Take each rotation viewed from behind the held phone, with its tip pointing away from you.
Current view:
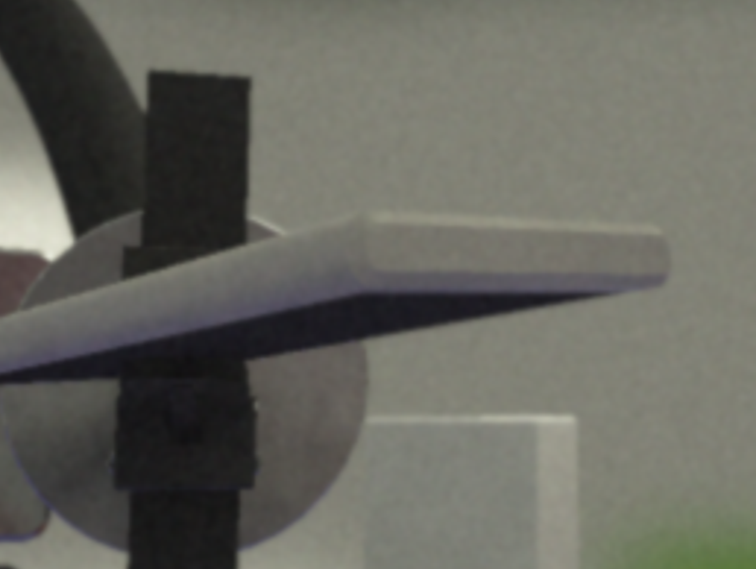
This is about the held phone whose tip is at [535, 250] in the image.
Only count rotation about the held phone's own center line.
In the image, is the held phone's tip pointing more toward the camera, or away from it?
Toward

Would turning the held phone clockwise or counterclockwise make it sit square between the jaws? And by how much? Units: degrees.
7 degrees counterclockwise
